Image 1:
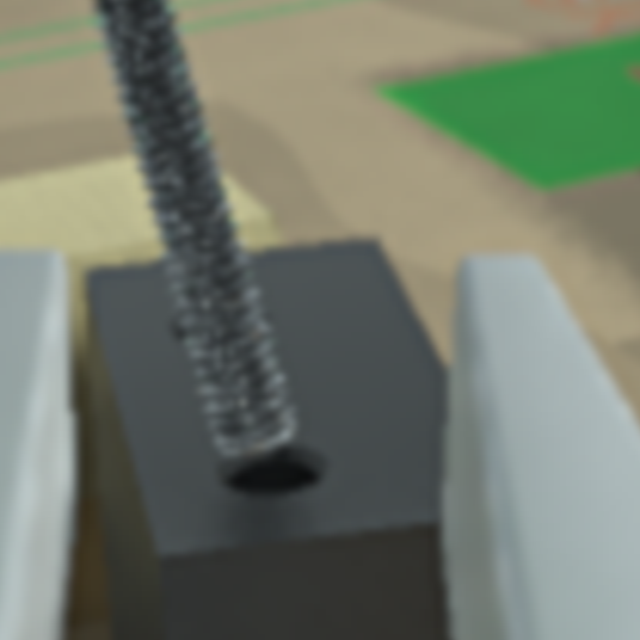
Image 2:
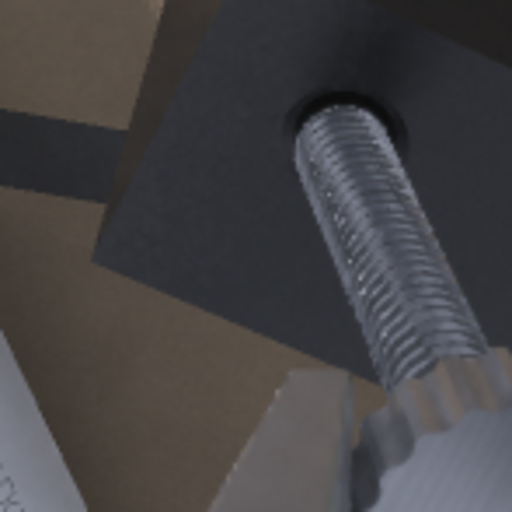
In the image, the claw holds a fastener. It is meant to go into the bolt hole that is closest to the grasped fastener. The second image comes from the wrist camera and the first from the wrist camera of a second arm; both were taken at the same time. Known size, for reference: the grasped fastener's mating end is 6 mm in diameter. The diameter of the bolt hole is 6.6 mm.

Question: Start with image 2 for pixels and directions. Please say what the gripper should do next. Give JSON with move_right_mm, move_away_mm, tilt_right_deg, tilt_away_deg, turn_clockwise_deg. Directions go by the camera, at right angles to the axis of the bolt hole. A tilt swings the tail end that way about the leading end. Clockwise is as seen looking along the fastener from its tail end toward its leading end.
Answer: {"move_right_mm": 0.3, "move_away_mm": 1.2, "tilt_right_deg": -13, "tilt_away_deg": 7, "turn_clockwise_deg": 0}

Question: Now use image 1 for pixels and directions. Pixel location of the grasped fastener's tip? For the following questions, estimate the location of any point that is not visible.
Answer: (257, 441)

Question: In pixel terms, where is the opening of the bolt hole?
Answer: (272, 469)

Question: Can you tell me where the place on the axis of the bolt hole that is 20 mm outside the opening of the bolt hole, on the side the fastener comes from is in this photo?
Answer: (257, 209)

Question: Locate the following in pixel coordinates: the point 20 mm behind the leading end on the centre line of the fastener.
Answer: (181, 175)

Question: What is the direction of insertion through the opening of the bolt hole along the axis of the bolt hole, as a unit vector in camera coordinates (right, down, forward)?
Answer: [0.05, 0.94, 0.34]

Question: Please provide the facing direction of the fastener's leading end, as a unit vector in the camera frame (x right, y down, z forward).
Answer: [0.26, 0.95, 0.19]

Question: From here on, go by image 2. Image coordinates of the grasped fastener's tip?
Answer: (340, 146)

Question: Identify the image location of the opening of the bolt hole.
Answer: (344, 142)

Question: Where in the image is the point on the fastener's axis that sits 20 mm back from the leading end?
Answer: (405, 297)

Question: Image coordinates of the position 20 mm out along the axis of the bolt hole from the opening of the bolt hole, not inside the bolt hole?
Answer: (321, 320)

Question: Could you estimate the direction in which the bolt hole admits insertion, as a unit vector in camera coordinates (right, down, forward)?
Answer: [0.01, -0.54, 0.84]

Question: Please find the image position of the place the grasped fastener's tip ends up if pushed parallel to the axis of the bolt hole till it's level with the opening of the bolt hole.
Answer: (342, 125)

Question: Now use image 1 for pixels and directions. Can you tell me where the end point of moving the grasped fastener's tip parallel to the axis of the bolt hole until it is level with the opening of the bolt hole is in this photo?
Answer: (259, 475)

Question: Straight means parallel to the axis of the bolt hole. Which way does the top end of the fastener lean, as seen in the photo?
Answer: Left
